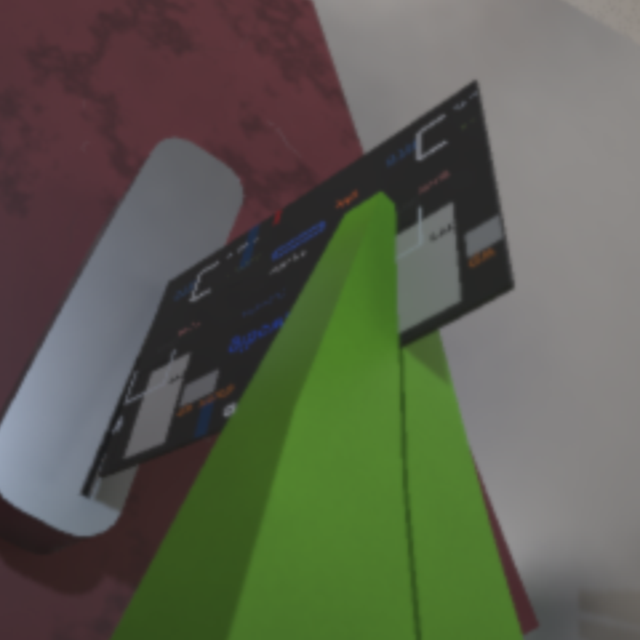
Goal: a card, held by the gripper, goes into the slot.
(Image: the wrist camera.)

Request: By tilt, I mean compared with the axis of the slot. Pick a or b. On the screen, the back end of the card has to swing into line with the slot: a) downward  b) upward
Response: a

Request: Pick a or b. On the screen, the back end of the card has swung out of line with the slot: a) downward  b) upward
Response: b

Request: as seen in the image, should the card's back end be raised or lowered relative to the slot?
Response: it should be lowered.

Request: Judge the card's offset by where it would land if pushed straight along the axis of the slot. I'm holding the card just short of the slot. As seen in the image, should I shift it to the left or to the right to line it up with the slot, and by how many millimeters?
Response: To the right, 1.0 mm

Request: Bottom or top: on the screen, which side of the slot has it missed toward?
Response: top

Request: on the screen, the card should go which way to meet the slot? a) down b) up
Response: a

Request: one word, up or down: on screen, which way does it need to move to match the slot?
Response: down

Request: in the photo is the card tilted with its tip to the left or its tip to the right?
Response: left
